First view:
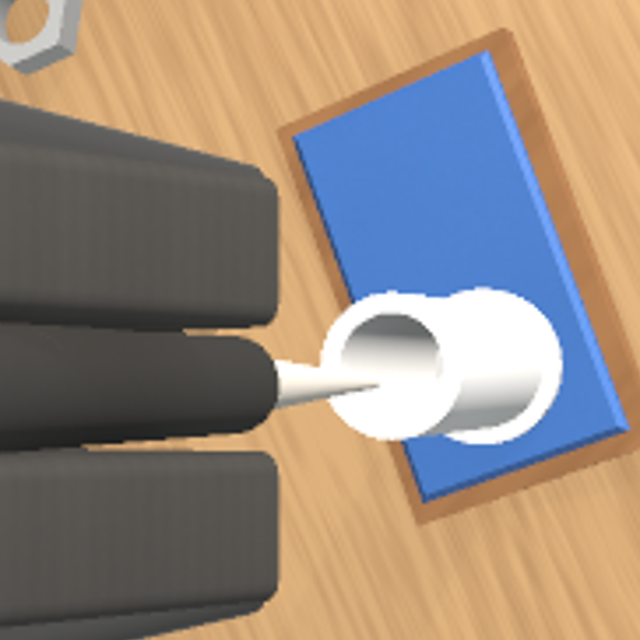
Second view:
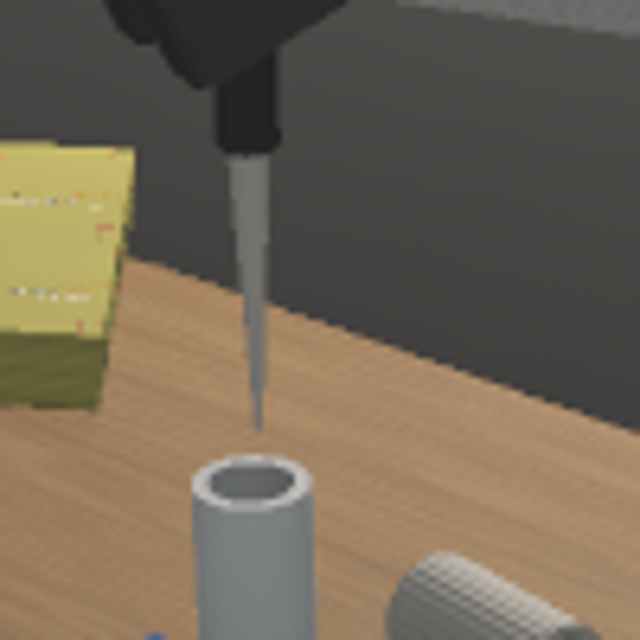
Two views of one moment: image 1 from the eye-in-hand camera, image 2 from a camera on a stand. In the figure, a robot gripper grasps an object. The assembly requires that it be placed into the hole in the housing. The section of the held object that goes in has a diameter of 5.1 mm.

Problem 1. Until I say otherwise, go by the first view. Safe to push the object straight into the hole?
Yes. It's lined up and straight, so guide it straight in.
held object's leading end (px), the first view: (375, 383)
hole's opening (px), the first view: (390, 366)
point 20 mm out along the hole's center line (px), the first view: (329, 365)
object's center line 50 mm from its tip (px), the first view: (180, 385)
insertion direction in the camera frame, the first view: [0.37, -0.03, 0.93]
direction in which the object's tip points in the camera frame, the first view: [0.37, -0.02, 0.93]
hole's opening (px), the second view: (251, 482)
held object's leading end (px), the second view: (259, 431)
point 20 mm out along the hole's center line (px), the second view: (244, 339)
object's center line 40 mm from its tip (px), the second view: (247, 135)
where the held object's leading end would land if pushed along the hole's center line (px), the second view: (261, 486)
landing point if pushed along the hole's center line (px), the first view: (397, 382)
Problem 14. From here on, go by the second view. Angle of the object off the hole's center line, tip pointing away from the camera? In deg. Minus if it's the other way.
0
